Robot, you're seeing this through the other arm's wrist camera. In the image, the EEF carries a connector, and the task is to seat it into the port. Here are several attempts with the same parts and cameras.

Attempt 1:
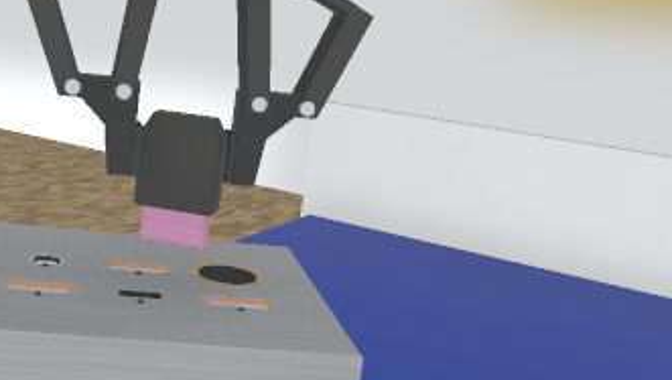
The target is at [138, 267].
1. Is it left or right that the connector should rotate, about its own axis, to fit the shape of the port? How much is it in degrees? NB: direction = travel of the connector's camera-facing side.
20° right
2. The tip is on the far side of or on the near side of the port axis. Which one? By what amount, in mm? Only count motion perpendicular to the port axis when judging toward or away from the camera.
2.0 mm to the near side
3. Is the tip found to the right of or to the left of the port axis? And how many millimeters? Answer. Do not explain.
10.2 mm right
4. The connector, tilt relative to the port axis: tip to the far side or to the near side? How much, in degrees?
1° to the near side
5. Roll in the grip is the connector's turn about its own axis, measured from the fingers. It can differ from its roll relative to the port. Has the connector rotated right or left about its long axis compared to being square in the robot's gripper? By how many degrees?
23° left
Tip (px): [173, 242]
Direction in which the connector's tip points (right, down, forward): [-0.11, 0.98, 0.17]

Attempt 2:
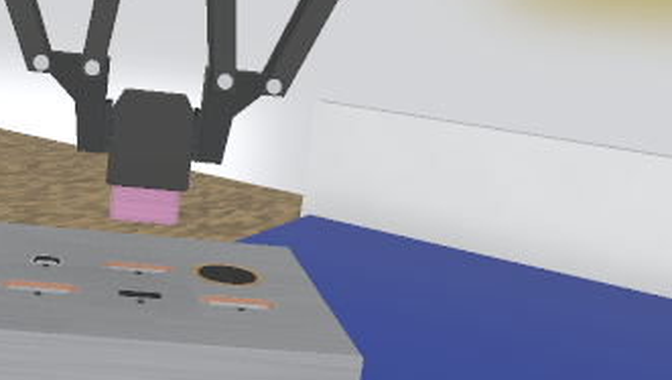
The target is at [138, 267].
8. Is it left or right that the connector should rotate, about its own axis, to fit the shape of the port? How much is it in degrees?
0°
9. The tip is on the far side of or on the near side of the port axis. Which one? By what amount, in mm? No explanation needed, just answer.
0.0 mm
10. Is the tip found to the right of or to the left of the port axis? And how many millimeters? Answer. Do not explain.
0.0 mm
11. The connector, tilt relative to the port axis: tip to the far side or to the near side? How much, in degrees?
0°
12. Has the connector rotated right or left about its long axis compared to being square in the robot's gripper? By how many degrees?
0°
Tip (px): [143, 219]
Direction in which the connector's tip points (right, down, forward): [-0.11, 0.98, 0.18]

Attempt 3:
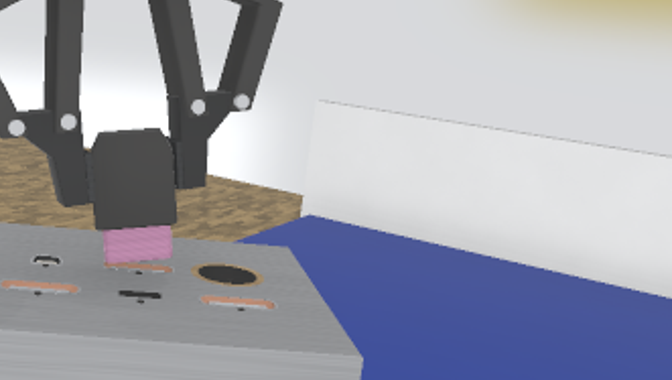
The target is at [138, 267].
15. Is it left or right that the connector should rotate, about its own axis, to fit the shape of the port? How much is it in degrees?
0°
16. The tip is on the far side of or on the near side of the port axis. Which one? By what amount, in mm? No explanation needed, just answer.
1.9 mm to the near side
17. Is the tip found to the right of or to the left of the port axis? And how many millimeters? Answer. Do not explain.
0.0 mm
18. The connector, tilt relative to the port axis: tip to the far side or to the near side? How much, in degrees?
0°
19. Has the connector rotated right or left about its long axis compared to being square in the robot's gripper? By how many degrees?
18° left
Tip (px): [138, 258]
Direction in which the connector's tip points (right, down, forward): [0.06, 0.98, 0.19]

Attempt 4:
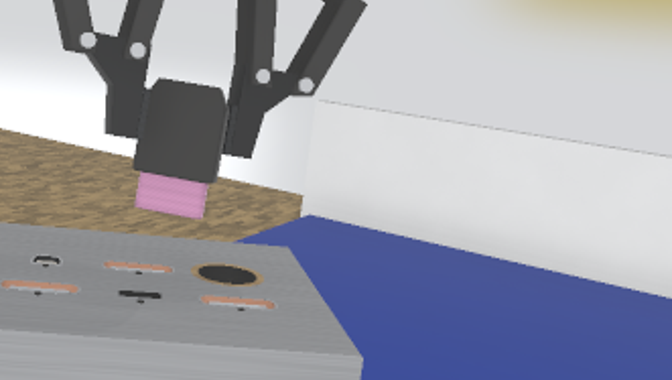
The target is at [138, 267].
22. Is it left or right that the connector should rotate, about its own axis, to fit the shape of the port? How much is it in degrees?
15° right
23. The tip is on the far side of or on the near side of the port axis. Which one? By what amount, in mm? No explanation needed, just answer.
4.1 mm to the near side
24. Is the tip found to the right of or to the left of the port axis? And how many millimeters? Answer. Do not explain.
7.6 mm right
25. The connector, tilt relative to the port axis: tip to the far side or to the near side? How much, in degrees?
8° to the near side
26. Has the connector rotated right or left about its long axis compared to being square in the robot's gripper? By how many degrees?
28° left
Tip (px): [168, 212]
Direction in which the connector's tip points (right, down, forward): [-0.17, 0.98, 0.03]

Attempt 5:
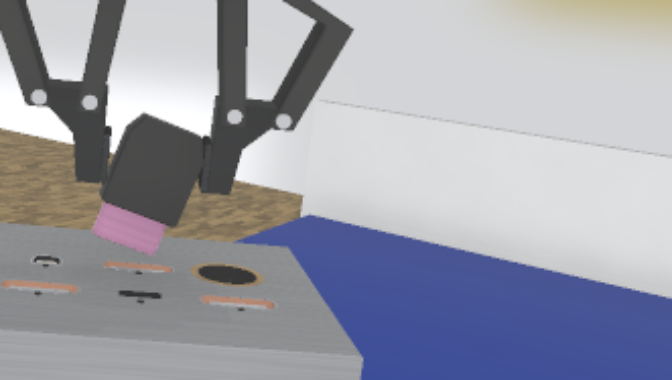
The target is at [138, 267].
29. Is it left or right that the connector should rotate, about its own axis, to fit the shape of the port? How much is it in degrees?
7° left
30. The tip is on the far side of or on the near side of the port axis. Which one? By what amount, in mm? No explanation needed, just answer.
0.4 mm to the near side
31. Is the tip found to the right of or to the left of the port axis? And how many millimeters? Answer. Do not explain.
5.5 mm left
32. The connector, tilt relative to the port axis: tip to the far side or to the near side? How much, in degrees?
2° to the near side
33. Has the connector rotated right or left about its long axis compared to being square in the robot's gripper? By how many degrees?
7° right
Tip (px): [123, 242]
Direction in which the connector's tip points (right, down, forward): [-0.39, 0.91, 0.12]

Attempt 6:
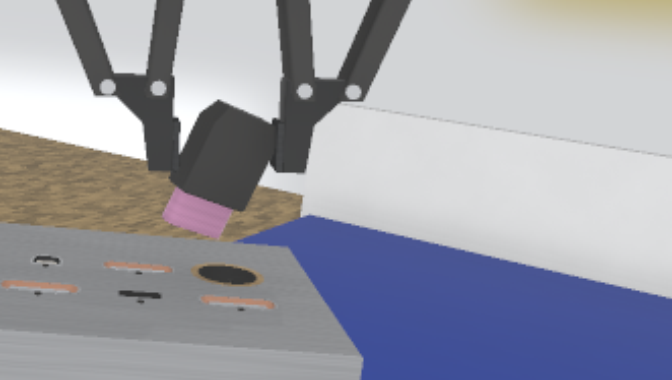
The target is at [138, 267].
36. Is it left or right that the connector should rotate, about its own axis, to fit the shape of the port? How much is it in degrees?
25° left
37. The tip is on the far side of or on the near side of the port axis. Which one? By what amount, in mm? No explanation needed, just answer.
0.7 mm to the far side
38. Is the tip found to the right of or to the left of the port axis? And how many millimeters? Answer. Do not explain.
15.1 mm right
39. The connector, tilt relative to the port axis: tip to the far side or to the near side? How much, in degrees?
1° to the near side
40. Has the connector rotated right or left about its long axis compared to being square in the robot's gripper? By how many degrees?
25° right
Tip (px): [190, 227]
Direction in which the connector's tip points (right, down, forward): [-0.43, 0.89, 0.15]

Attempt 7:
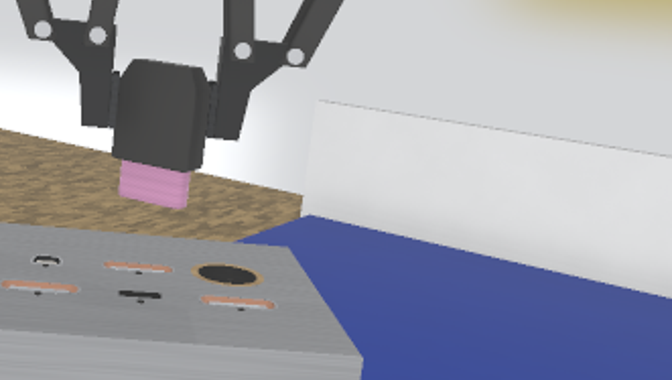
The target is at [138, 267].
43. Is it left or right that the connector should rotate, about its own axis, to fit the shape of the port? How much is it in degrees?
31° right
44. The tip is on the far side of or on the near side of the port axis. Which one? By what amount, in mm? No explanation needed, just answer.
17.1 mm to the near side
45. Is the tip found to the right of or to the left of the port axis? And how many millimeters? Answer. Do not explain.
2.1 mm right
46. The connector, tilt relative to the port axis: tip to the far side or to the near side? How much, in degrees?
0°
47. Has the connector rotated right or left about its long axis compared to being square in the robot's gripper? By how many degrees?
31° left
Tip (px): [152, 200]
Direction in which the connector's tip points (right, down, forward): [-0.12, 0.98, 0.18]

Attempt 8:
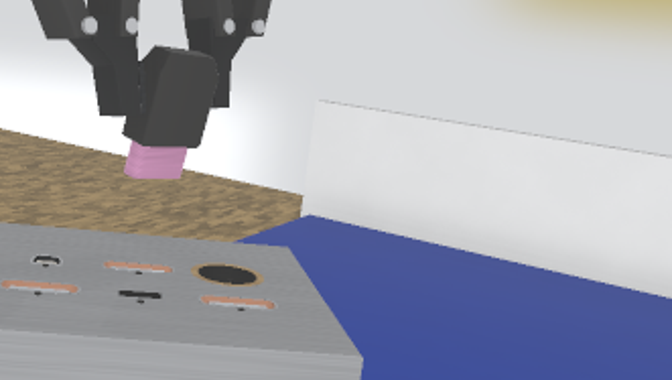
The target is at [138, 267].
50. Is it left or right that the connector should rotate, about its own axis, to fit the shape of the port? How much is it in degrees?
40° left
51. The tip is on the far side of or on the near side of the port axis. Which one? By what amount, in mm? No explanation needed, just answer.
4.0 mm to the far side
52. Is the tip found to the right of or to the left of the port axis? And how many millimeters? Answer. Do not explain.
1.5 mm right
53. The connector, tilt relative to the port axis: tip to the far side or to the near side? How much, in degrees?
4° to the far side
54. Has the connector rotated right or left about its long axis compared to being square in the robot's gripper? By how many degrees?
1° left
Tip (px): [152, 175]
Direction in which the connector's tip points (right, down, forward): [-0.26, 0.93, 0.25]
